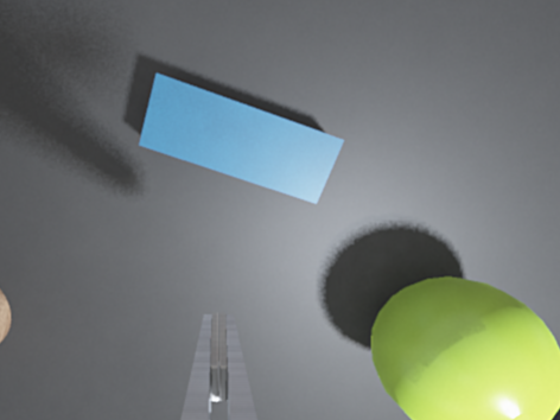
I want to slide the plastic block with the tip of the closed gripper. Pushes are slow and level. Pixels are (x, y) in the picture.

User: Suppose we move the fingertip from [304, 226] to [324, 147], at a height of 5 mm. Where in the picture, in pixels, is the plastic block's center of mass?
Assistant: [240, 141]

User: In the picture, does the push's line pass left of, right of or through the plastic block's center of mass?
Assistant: Right of it

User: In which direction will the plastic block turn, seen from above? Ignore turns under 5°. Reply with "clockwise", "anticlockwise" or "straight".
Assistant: anticlockwise
